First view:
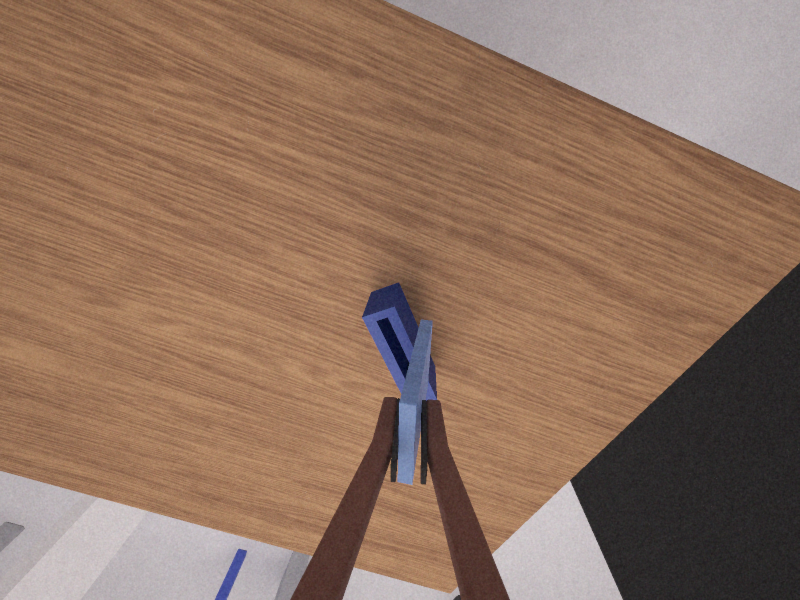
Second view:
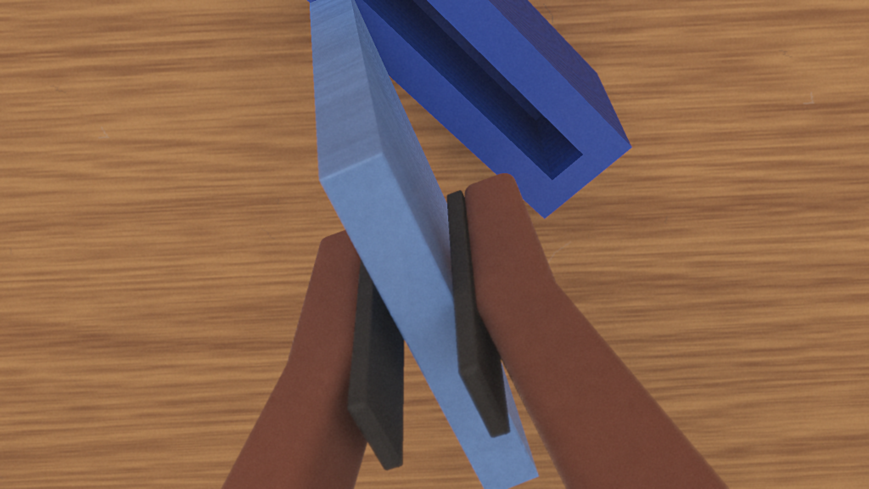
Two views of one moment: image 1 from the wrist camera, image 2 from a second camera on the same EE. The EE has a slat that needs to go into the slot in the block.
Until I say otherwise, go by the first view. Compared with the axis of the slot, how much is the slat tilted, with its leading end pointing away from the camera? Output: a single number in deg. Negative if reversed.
0
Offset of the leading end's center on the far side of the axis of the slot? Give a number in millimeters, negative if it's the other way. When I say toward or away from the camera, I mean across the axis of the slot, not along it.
-1.0
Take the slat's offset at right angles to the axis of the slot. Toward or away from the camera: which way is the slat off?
Toward the camera
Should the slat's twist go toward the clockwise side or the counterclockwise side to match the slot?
counterclockwise
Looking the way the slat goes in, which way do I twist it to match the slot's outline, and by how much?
Counterclockwise, 23°
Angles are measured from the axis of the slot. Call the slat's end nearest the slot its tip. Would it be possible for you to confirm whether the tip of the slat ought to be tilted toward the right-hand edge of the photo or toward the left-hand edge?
It ought to be tilted toward the left-hand edge.
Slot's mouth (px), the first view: (397, 351)
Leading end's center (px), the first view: (424, 354)
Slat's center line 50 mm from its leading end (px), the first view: (411, 418)
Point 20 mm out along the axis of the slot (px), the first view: (394, 372)
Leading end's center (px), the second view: (388, 122)
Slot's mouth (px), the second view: (475, 78)
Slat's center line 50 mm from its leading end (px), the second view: (424, 273)
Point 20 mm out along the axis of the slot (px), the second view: (483, 128)
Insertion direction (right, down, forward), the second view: [-0.02, -0.53, 0.85]
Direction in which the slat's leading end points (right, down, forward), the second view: [-0.13, -0.49, 0.86]
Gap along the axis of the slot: 2.4 mm
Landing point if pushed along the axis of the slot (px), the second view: (388, 116)
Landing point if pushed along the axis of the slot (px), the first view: (424, 352)
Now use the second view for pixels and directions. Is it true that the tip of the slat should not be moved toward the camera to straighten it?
No
